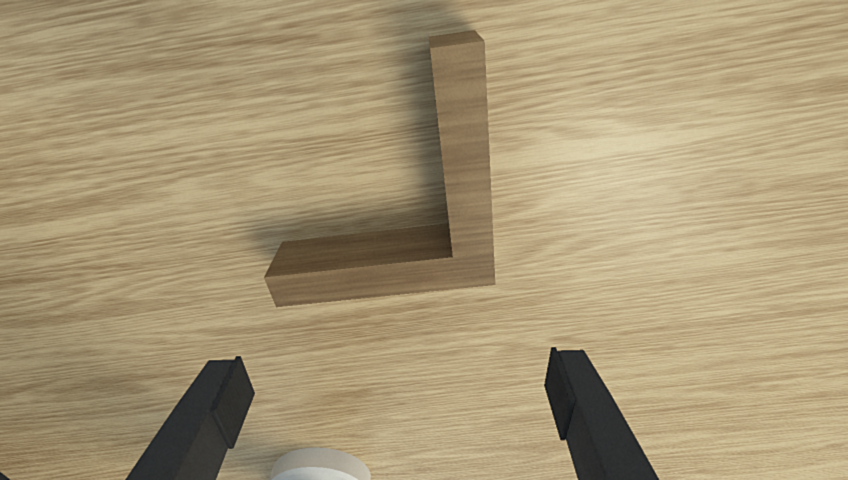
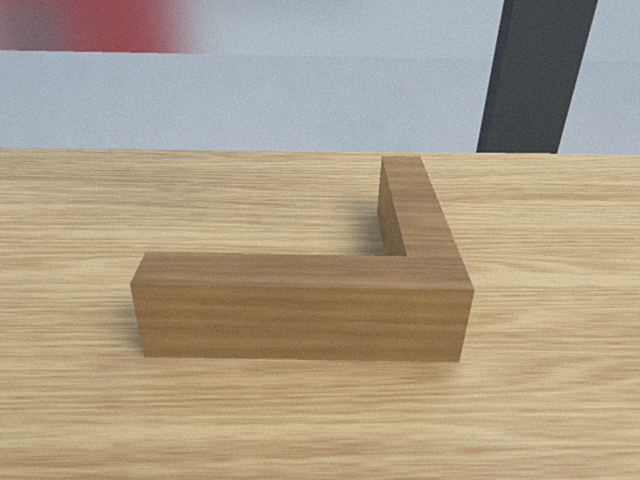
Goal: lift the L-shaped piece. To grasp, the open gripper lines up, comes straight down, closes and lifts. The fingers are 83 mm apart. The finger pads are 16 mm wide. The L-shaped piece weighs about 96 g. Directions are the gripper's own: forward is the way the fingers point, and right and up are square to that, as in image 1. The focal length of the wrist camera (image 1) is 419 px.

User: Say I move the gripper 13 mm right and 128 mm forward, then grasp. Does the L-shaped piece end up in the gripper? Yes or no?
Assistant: Yes

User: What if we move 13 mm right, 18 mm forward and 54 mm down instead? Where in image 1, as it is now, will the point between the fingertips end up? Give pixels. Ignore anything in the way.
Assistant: (443, 426)

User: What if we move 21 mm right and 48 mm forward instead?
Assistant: (460, 266)

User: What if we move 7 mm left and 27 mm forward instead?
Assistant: (380, 306)

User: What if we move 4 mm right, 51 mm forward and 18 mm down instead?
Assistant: (416, 298)
